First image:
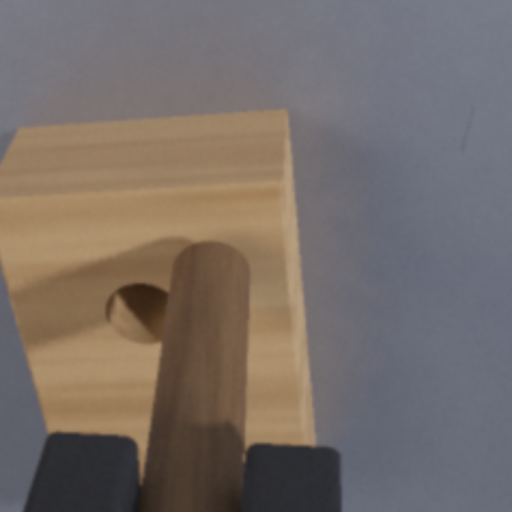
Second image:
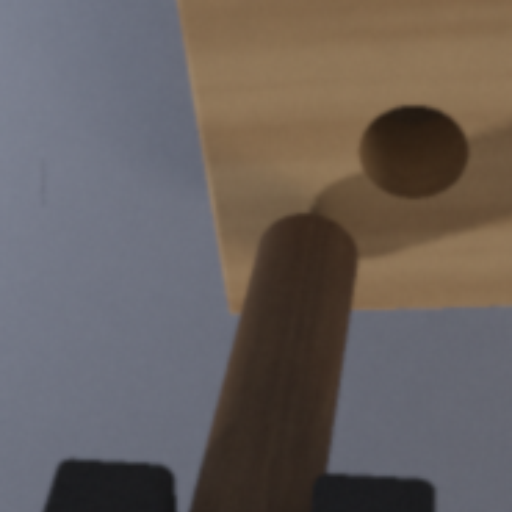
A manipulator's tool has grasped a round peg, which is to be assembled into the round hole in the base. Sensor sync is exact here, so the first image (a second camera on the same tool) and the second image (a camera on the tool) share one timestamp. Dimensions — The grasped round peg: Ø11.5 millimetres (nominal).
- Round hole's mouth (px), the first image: (143, 314)
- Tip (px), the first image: (211, 273)
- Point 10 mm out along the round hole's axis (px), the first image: (133, 355)
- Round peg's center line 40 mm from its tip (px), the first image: (193, 476)
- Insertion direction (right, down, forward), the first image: [0.09, -0.56, 0.82]
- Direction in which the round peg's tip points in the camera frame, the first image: [0.05, -0.56, 0.82]
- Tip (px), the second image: (308, 255)
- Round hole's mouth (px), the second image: (413, 152)
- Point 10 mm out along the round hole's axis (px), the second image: (412, 201)
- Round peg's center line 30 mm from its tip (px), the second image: (271, 436)
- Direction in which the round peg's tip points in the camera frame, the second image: [0.15, -0.56, 0.82]
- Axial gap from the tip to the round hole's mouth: 4.4 mm
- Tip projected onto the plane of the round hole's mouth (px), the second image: (311, 233)
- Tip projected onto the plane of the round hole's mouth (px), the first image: (213, 256)
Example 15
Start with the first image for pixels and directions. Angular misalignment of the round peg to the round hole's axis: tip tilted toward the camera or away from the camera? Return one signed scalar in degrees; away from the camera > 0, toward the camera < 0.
+0.4
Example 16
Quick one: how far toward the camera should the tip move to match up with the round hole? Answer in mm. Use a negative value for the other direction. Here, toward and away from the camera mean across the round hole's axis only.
-13.4
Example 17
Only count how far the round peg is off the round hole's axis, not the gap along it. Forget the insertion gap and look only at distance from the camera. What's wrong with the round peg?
Too close to the camera.
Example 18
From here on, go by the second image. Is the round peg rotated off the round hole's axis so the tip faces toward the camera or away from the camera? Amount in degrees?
Toward, 0.1°
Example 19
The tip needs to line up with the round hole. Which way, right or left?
Right
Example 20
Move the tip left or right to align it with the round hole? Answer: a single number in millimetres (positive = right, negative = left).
+10.7
